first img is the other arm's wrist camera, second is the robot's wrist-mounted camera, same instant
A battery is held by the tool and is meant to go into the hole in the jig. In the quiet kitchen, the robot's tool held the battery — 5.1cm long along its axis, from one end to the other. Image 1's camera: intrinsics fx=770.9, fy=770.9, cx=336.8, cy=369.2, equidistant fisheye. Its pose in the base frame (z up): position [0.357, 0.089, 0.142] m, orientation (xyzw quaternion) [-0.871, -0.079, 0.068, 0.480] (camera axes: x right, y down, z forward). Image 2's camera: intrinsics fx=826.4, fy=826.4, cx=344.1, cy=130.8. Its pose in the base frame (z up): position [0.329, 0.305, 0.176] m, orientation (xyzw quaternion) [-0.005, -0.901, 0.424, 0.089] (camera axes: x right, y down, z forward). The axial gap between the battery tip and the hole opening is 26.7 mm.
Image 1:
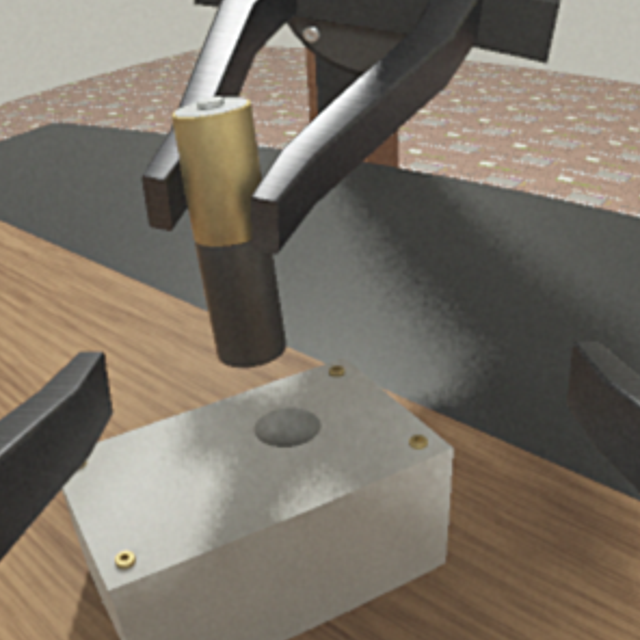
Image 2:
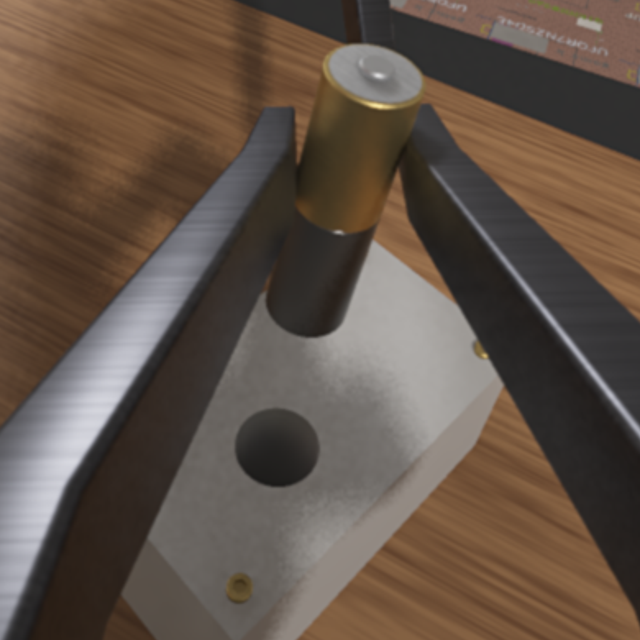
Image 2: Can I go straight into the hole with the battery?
Not yet. Swing the battery's top 3.5° left, pivoting on its lower end. Shift the battery 11.3 mm towards the camera. Then push it straight in.
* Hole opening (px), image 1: (287, 426)
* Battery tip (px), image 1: (252, 351)
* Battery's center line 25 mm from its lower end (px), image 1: (232, 236)
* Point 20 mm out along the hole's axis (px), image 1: (280, 352)
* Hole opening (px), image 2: (277, 446)
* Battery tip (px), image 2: (306, 304)
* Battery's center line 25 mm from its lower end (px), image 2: (336, 202)
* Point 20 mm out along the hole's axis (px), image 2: (290, 382)
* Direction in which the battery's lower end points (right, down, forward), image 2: [-0.22, 0.76, 0.62]
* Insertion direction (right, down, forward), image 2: [-0.16, 0.77, 0.62]
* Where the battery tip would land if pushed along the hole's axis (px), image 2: (288, 392)
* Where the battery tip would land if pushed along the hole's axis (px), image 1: (264, 455)
